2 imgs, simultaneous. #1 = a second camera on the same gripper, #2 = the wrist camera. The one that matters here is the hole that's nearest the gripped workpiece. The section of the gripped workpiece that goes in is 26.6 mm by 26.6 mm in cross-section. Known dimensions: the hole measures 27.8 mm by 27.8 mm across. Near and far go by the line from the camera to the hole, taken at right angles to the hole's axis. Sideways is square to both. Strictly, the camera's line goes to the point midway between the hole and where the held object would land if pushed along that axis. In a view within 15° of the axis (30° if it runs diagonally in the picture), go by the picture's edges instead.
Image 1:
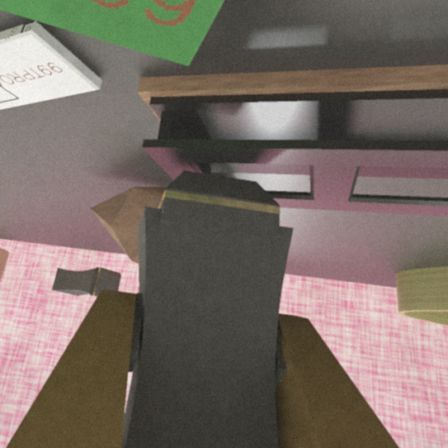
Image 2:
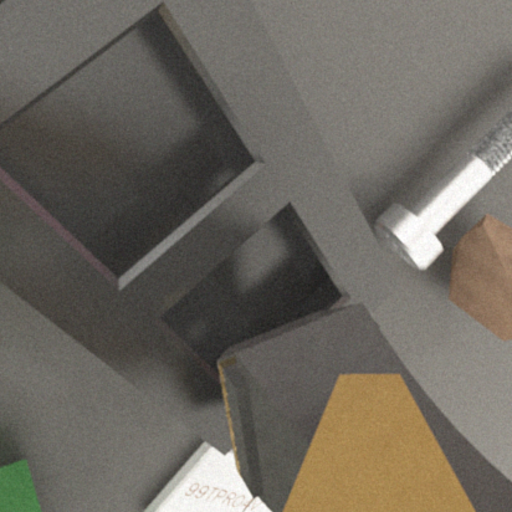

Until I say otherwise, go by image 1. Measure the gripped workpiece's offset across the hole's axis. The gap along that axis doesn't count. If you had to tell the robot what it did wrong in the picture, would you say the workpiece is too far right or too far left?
I'd say it's too far left.

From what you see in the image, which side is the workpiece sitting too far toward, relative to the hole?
The left

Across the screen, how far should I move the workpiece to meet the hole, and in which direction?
11.2 mm to the right

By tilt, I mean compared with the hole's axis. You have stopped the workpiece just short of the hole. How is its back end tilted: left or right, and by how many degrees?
Right, 2°

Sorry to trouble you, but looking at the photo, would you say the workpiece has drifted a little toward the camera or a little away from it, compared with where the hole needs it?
toward

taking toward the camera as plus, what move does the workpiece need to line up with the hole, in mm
-2.8 mm

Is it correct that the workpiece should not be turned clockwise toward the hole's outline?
Yes

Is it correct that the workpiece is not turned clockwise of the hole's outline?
No

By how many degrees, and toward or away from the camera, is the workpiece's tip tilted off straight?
5 degrees, away from the camera.

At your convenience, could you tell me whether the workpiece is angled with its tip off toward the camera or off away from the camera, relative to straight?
Away

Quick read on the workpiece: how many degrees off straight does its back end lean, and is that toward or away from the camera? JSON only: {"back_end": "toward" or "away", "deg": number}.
{"back_end": "toward", "deg": 5}
